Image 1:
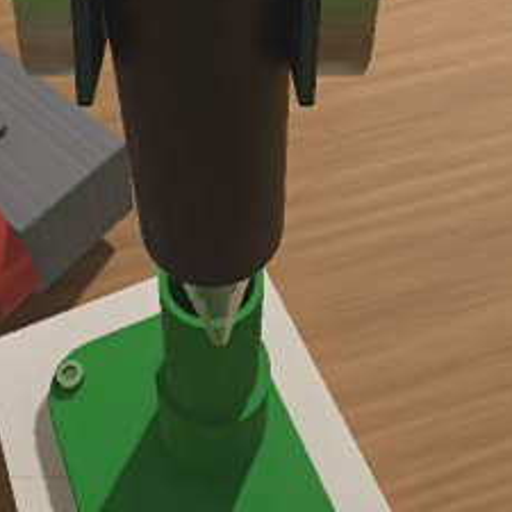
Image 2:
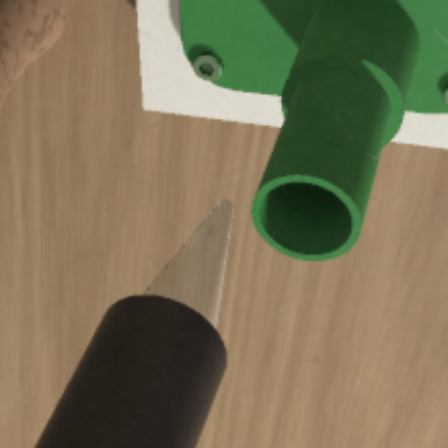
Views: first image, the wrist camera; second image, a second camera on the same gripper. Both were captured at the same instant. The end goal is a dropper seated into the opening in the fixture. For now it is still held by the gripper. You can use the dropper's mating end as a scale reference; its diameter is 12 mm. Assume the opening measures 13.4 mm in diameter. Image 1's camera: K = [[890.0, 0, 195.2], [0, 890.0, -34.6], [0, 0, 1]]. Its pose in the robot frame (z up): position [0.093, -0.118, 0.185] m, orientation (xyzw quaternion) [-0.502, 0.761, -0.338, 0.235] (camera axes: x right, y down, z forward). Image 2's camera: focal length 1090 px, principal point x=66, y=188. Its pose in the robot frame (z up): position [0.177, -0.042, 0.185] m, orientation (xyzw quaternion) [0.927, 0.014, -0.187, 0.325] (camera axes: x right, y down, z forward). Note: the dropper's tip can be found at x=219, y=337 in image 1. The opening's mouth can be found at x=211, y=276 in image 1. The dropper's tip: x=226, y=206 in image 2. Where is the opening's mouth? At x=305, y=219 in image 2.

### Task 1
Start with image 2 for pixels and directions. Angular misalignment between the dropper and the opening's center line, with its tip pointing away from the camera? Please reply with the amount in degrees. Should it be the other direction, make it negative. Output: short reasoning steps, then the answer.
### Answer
Tip at x=226, y=206
30 mm back along its center line: x=161, y=348
If it were straight, that would be at x=164, y=354
The difference has a component of 4.9 px closer to the camera
At about 5.34 px/mm, that's 4.9 / 5.34 = 0.9 mm
Its rear end leans asin(0.9 / 30) = 2° that way, so its tip points farther from the camera
Answer: 2

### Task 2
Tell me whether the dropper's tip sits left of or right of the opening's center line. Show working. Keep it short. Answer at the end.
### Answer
Tip at x=226, y=206, opening at x=305, y=219
Gap along the axis ≈ 3.9 mm
Pushed straight in, it lands at x=232, y=190
Its miss has a component of 78.1 px left
Scale that way ≈ 7.01 px/mm
Offset = 78.1 / 7.01 = 11.1 mm
Answer: Left

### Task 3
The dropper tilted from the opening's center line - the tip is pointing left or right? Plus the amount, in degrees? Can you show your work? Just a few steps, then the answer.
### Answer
Tip at x=226, y=206
30 mm back along its center line: x=161, y=348
If it were straight, that would be at x=164, y=354
The difference has a component of 4.8 px left
At about 8.2 px/mm, that's 4.8 / 8.2 = 0.6 mm
Its rear end leans asin(0.6 / 30) = 1° that way, so its tip points right
Answer: 1° right
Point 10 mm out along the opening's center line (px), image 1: x=210, y=239
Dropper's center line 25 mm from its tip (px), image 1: x=213, y=240
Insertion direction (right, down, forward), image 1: [0.02, 0.75, 0.66]
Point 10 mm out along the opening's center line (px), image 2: x=290, y=264
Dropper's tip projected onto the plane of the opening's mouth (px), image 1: x=219, y=350

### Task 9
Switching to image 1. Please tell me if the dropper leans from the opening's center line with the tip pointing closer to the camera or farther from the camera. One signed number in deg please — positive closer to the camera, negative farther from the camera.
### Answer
-1

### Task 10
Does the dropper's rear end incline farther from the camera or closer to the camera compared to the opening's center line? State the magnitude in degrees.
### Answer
1° closer

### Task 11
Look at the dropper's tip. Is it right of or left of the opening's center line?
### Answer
Right

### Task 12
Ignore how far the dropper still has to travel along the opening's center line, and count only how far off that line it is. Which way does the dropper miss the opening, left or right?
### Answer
right
